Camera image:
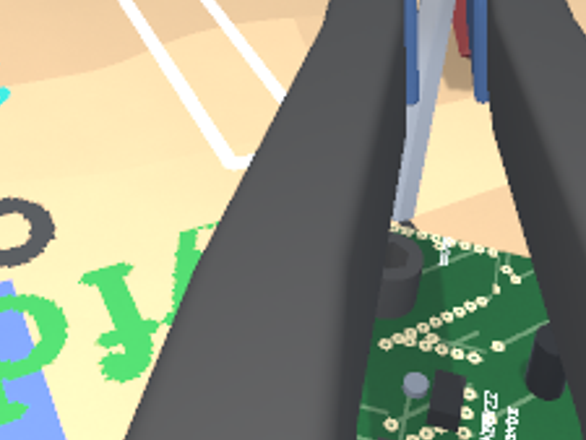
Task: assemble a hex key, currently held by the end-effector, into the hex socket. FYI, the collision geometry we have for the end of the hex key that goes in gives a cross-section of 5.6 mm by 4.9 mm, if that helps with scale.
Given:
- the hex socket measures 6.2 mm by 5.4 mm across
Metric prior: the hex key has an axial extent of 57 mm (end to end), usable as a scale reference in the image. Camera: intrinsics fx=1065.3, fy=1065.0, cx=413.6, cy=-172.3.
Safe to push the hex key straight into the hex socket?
Not yet. Turn the hex key 10° clockwise, as seen from its rear end. Then guide it straight in.
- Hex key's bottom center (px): (397, 211)
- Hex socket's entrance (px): (390, 255)
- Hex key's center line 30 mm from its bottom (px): (428, 47)
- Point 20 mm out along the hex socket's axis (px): (410, 150)
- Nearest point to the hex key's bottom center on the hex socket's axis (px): (399, 211)
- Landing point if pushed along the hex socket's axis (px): (389, 255)
